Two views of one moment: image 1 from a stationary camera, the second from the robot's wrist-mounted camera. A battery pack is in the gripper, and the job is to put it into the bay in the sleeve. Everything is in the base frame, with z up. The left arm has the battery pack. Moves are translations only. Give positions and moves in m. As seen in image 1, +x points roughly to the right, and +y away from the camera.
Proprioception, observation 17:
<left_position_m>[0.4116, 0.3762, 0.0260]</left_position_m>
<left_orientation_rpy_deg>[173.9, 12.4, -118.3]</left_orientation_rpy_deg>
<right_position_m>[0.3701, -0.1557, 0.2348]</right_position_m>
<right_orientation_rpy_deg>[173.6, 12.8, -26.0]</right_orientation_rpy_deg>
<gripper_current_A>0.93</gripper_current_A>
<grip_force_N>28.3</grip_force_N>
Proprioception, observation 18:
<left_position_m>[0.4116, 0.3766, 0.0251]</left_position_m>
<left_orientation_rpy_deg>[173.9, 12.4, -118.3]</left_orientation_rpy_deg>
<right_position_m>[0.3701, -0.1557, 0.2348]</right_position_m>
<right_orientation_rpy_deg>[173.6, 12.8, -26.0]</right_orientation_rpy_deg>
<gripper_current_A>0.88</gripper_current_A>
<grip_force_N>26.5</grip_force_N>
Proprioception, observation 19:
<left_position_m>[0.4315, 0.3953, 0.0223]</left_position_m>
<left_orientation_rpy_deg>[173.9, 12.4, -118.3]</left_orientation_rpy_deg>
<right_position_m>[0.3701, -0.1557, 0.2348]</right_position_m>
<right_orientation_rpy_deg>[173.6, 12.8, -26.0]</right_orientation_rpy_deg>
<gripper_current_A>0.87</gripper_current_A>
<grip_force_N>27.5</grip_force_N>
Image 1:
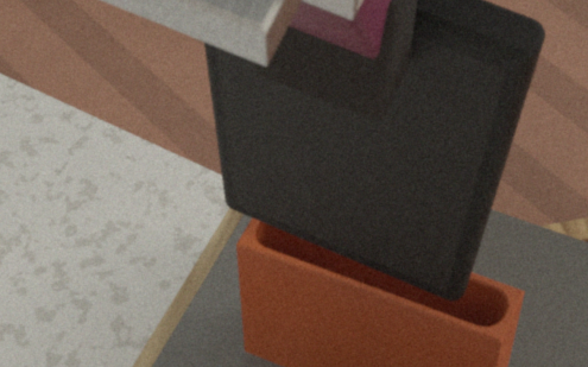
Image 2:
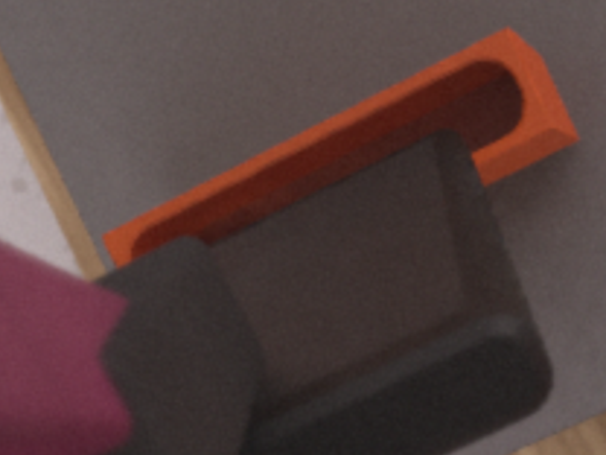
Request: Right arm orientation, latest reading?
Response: [173.6, 12.8, -26.0]
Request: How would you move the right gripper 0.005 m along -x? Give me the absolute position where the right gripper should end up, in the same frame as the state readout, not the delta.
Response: [0.3651, -0.1557, 0.2348]
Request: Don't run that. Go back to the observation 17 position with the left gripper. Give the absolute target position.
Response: [0.4116, 0.3762, 0.0260]
